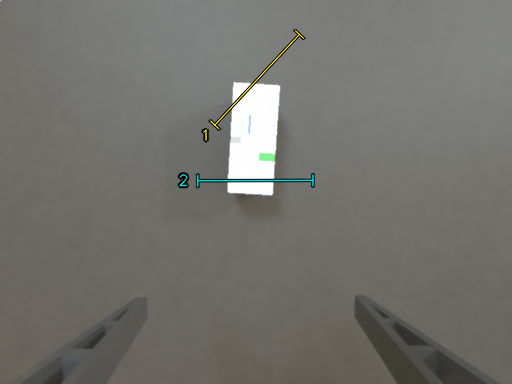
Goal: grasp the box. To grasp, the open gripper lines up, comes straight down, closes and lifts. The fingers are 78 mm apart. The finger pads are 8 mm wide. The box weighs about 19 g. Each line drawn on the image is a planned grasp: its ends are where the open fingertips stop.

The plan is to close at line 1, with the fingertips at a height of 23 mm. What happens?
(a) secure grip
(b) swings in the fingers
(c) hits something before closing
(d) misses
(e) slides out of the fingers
e

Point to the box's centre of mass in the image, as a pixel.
[253, 142]
